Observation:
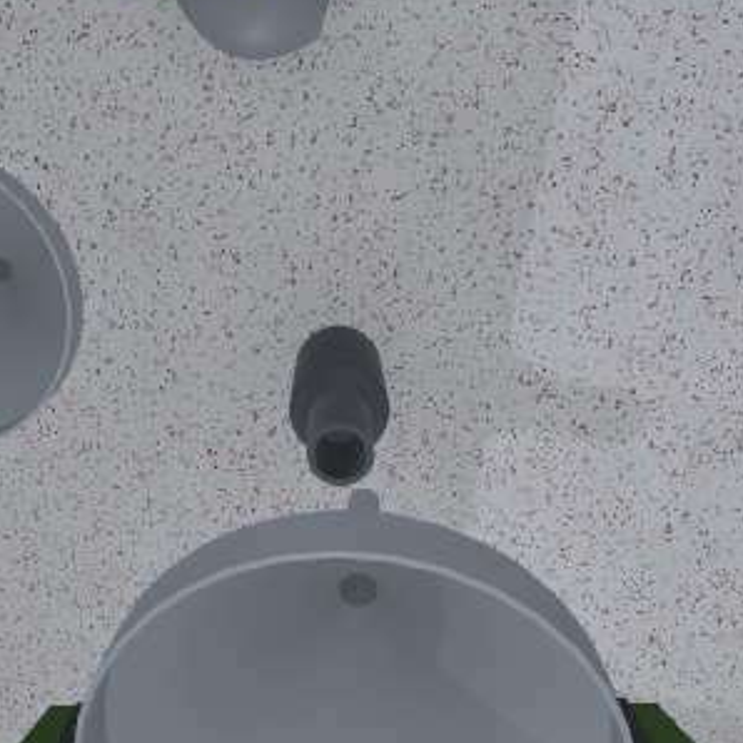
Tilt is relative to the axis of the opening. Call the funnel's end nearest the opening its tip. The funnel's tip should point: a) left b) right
a
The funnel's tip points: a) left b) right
b
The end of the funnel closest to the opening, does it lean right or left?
It leans right.
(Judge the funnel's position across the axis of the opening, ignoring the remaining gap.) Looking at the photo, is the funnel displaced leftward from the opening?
No
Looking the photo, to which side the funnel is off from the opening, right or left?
Right
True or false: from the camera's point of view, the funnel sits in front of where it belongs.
False
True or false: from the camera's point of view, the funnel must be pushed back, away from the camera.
False
